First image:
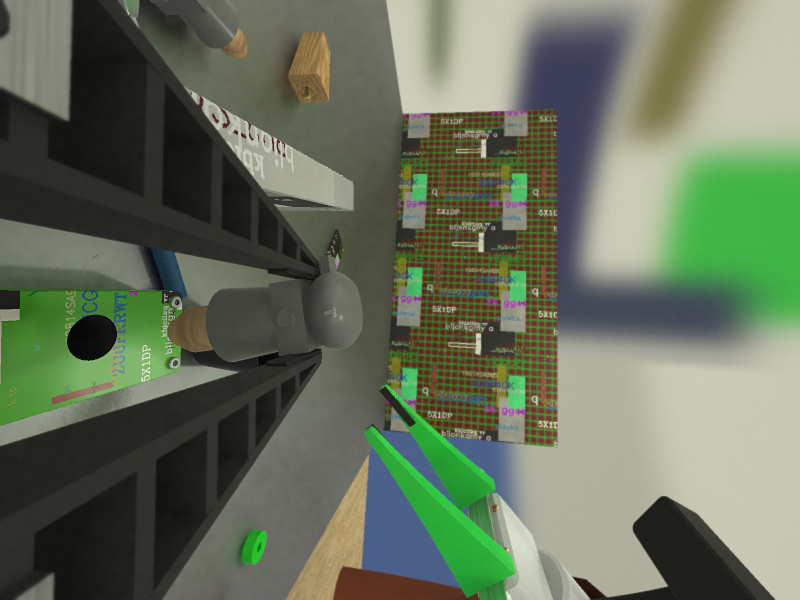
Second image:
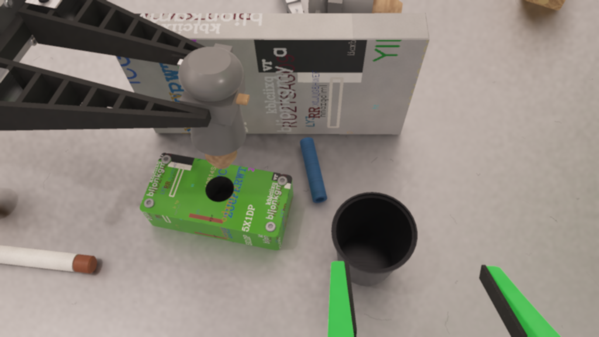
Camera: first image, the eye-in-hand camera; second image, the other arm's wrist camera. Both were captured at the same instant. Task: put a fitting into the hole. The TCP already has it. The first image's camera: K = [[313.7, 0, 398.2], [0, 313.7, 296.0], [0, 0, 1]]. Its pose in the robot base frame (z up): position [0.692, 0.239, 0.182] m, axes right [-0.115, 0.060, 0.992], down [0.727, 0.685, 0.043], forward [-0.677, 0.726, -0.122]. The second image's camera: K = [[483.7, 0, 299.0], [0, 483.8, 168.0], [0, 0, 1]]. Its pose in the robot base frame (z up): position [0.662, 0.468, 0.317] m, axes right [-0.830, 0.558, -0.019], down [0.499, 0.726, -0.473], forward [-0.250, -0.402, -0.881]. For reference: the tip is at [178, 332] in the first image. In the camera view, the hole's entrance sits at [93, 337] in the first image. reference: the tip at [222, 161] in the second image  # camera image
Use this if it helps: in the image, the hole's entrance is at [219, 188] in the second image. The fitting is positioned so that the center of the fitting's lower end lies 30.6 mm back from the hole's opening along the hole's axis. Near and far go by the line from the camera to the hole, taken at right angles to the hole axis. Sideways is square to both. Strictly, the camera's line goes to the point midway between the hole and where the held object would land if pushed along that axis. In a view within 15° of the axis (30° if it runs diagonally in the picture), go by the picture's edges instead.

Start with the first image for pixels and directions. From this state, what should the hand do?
Tilt the fitting's back end 10° toward the bottom of the picture, pivoting on its tip. Move the fitting 4 mm toward the bottom of the picture and 5 mm nearer to the camera. Then slide it straight in.
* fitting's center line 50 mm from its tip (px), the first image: [300, 315]
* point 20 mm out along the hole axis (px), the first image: [140, 340]
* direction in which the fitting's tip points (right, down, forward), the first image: [-0.99, 0.14, 0.09]
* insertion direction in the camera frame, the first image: [-0.99, -0.04, 0.12]
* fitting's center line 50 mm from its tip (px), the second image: [213, 96]
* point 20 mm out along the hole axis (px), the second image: [214, 173]
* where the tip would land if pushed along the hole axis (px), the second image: [230, 186]
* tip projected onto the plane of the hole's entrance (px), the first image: [109, 327]
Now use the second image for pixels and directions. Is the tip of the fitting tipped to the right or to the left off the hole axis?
left
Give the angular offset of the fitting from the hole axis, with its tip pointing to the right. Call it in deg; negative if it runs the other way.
-7
